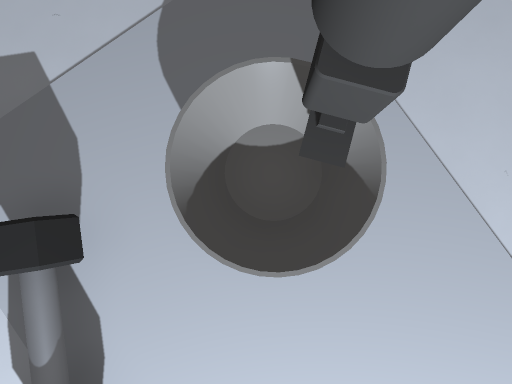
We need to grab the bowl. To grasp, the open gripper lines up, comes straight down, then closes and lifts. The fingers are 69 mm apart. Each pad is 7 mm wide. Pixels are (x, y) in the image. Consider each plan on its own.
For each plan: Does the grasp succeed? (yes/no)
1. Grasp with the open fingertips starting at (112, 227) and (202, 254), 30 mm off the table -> no
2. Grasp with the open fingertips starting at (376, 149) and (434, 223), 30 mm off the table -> no
